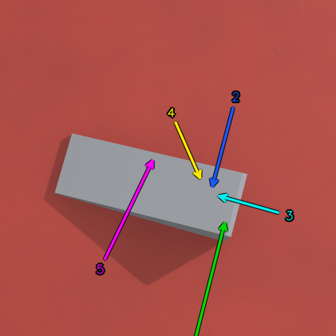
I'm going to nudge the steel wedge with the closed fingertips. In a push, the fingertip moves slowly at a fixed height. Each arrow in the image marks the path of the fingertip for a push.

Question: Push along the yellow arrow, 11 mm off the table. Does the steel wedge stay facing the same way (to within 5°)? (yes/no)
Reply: no
